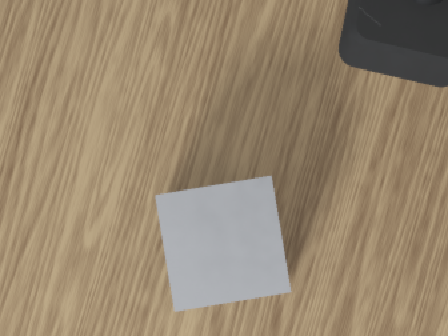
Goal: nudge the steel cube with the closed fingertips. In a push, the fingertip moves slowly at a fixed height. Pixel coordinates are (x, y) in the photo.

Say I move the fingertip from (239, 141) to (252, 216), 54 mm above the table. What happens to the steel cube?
It slides, and turns clockwise by about 20° (seen from above).
